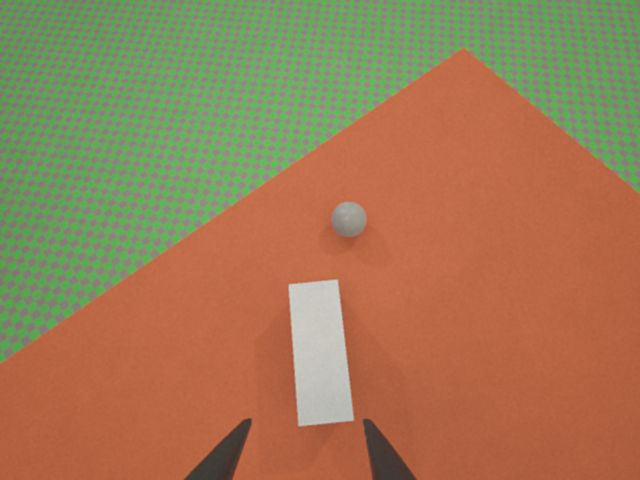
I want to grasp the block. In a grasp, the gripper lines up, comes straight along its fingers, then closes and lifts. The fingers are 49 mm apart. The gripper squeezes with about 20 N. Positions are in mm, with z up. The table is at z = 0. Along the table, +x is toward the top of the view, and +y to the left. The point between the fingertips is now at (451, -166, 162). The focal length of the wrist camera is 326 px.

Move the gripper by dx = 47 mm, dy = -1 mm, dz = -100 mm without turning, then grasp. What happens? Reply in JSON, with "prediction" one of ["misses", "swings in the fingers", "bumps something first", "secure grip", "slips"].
{"prediction": "misses"}

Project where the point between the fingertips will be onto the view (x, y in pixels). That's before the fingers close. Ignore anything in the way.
(316, 324)

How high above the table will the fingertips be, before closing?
63 mm
